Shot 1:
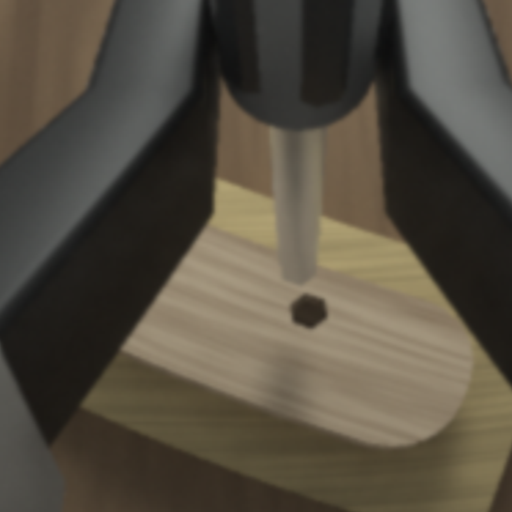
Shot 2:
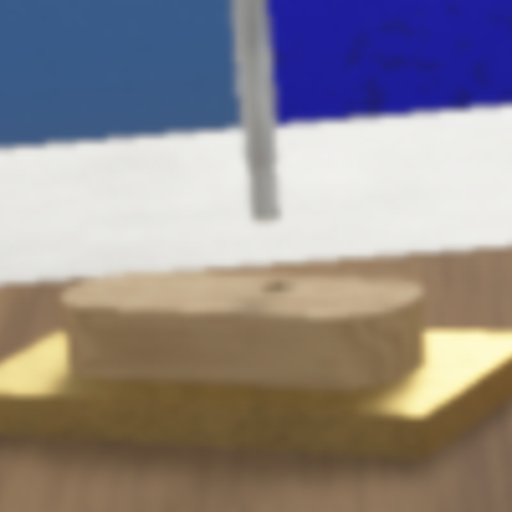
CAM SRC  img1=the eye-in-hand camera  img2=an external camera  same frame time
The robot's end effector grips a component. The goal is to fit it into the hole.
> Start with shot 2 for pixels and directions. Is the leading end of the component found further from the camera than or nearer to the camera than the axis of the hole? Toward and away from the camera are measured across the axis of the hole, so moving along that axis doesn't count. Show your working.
Tip at (265, 219), hole at (278, 287)
Gap along the axis ≈ 11.0 mm
Pushed straight in, it lands at (271, 280)
Its miss has a component of 6.8 px further from the camera
Scale that way ≈ 1.36 px/mm
Offset = 6.8 / 1.36 = 5.0 mm
So: further
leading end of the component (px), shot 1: (297, 269)
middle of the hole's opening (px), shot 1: (308, 311)
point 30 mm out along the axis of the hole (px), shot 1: (309, 273)
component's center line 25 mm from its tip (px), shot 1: (298, 225)
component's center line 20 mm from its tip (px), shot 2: (257, 107)
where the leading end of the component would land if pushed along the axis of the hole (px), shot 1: (298, 283)
